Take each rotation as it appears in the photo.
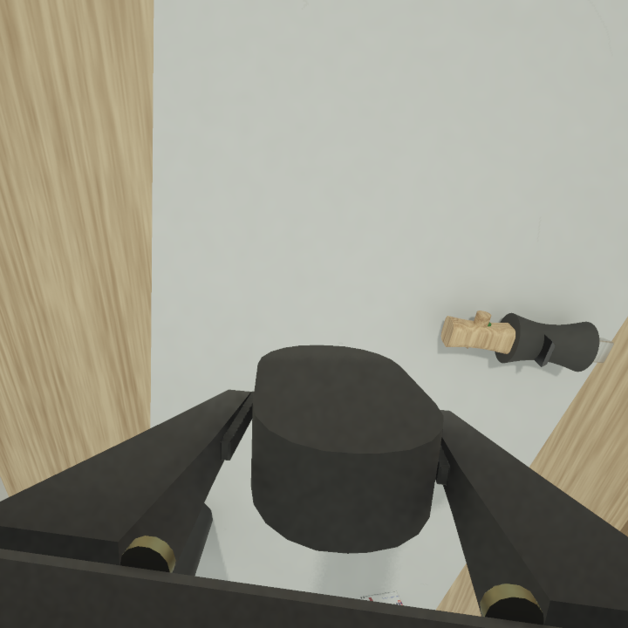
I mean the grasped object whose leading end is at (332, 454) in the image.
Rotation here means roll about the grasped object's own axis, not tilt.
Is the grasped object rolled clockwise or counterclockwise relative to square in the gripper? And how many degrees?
12° counterclockwise

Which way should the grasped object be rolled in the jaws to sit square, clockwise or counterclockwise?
clockwise
